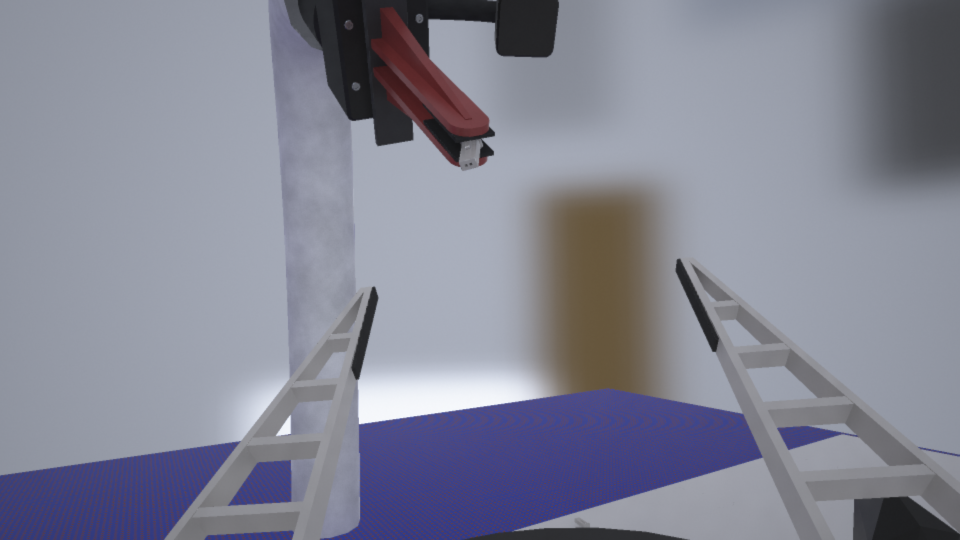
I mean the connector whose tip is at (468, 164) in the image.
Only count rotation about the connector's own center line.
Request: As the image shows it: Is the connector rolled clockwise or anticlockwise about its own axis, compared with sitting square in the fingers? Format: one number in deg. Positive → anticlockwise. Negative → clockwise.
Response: 20
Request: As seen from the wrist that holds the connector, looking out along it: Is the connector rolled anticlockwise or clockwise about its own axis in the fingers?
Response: Clockwise
